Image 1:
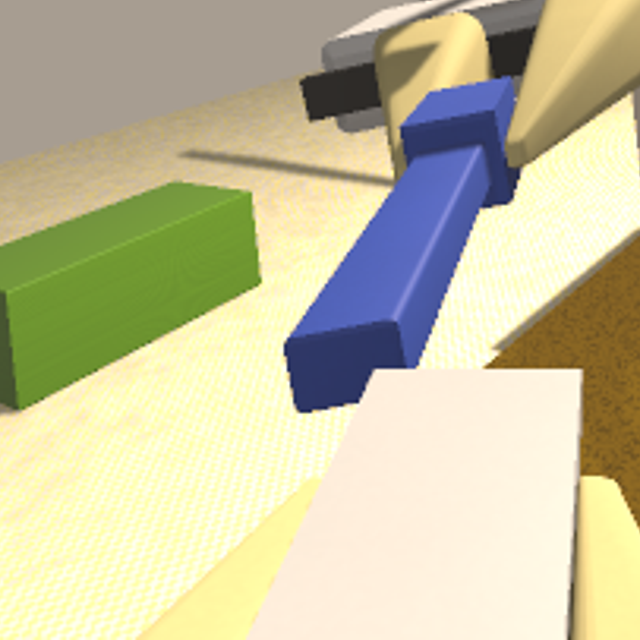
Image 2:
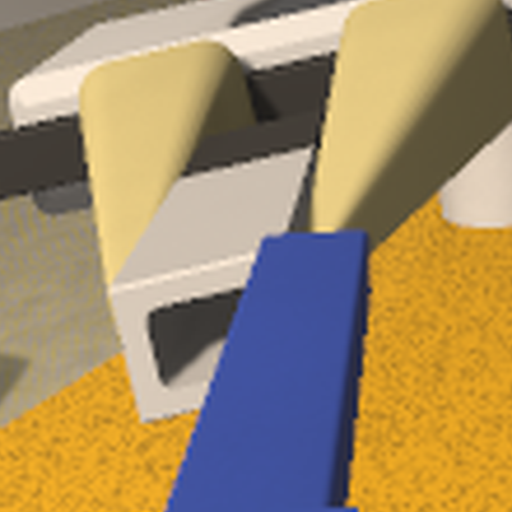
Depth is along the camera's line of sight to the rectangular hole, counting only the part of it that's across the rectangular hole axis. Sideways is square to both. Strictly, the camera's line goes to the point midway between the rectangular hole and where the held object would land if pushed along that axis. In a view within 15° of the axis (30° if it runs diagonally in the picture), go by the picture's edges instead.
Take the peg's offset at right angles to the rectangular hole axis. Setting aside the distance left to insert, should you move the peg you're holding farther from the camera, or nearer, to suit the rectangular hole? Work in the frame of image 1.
Farther
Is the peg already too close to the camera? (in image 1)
Yes
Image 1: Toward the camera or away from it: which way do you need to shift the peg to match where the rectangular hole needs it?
Away
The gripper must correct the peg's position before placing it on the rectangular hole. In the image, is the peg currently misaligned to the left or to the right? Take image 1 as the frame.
To the left
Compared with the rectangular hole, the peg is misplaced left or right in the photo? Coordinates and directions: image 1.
Left
